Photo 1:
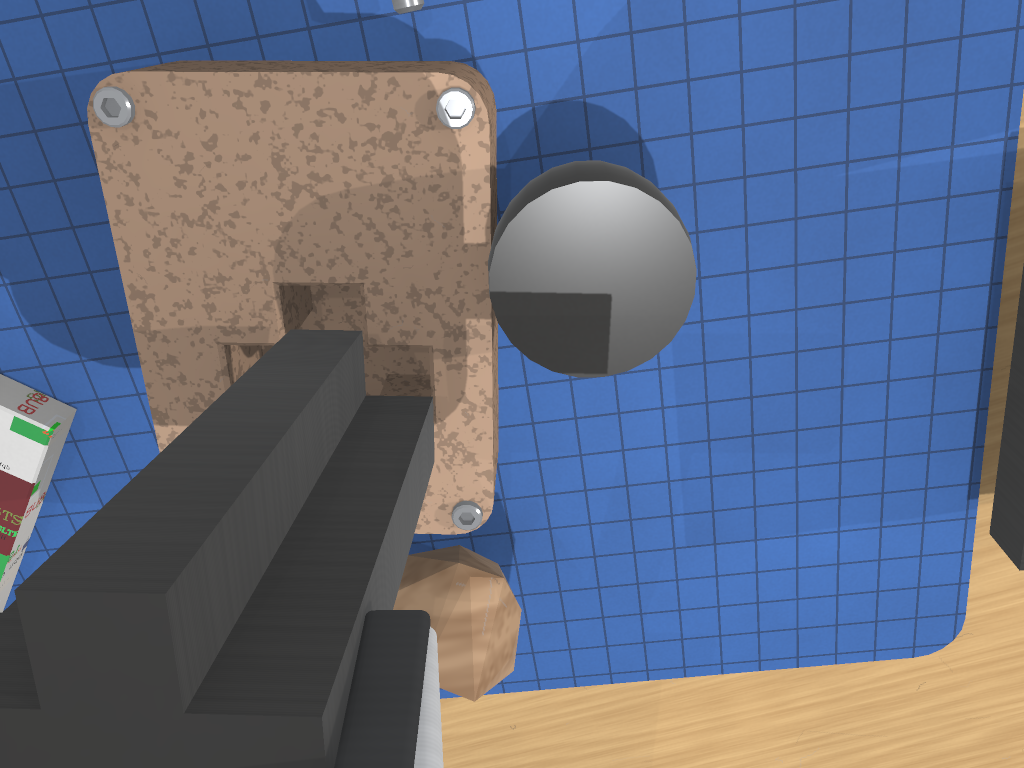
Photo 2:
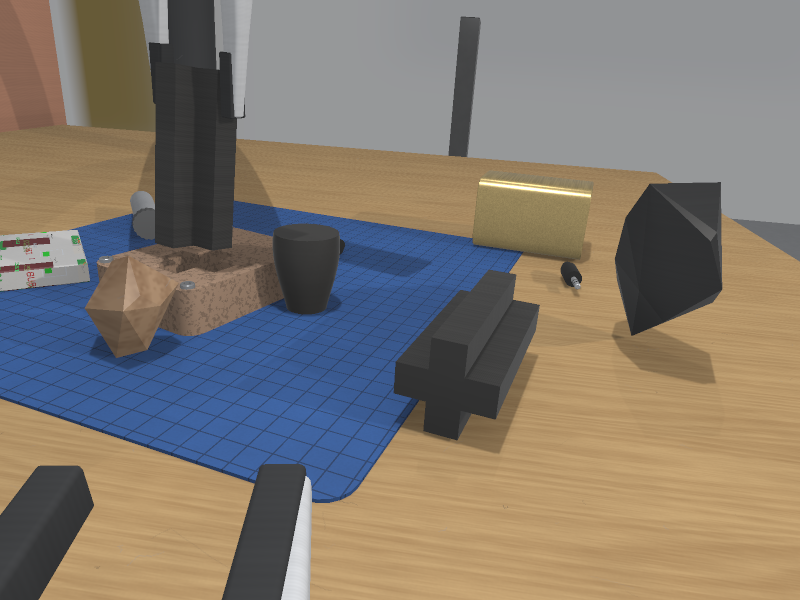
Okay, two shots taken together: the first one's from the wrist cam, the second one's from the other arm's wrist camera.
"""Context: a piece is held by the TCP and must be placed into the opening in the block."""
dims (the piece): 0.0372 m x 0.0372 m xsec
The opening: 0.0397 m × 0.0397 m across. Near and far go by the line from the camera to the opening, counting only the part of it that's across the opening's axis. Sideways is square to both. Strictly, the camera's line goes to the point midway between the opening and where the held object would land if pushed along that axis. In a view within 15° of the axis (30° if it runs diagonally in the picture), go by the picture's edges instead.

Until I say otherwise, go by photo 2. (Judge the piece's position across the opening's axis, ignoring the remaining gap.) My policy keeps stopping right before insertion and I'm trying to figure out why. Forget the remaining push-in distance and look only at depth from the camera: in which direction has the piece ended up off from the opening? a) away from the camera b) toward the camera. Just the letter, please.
b
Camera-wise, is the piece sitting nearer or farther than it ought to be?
nearer
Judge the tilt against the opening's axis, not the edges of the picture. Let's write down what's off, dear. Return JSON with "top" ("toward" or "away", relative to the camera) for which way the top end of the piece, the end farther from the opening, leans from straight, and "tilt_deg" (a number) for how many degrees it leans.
{"top": "away", "tilt_deg": 4}
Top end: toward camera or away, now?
away
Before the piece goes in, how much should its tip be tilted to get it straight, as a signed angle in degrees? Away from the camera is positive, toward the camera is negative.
+4°
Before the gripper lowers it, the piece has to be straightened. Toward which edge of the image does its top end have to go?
Left
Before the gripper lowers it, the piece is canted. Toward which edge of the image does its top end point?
Right
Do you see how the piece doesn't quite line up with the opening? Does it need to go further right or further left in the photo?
It needs to go further right.
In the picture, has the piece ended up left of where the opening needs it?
Yes
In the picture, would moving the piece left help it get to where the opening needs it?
No
